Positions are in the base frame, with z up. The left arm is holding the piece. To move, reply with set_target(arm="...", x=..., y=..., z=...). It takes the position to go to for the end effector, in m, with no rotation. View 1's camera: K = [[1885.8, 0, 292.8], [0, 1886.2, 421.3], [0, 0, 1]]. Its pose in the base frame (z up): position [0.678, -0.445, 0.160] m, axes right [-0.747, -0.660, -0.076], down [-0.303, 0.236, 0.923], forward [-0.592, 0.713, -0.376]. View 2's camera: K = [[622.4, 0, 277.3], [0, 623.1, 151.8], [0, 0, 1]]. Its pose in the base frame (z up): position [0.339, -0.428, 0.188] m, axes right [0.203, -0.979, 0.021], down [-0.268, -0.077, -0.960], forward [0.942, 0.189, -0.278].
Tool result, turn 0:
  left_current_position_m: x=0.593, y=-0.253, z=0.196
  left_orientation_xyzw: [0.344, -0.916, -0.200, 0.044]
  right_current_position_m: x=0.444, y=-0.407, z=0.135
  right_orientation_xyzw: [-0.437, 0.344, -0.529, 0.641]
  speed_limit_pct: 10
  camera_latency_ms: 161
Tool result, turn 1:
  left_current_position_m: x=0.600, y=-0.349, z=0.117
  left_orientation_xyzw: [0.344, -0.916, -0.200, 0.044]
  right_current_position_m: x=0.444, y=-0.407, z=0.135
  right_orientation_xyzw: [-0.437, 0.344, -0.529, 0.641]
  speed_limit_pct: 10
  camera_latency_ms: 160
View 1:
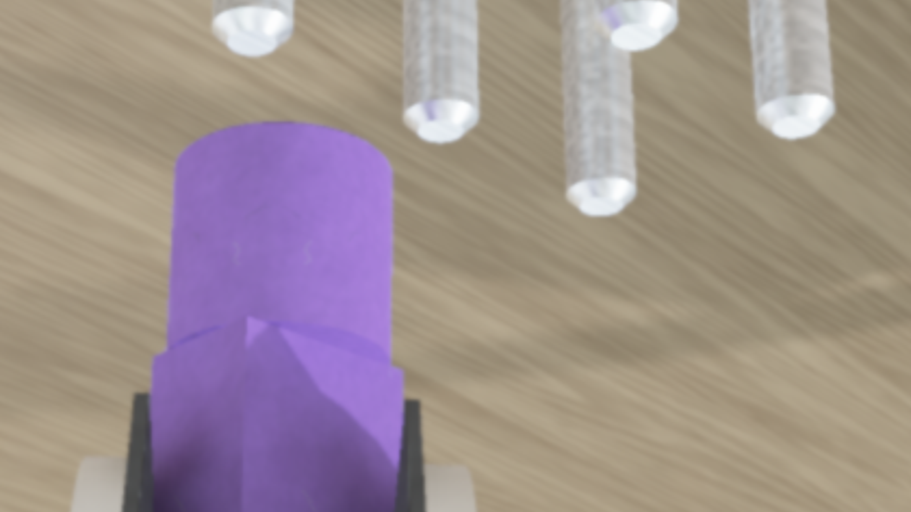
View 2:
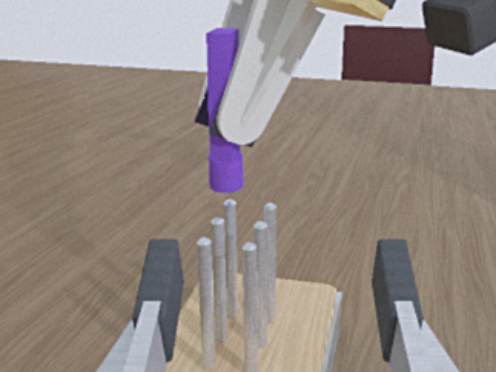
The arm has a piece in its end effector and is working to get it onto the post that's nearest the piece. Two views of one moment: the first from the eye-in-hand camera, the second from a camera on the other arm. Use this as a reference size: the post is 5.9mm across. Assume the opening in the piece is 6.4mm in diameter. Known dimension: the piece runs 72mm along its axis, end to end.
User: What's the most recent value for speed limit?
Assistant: 10%
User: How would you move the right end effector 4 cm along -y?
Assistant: set_target(arm="right", x=0.444, y=-0.447, z=0.135)
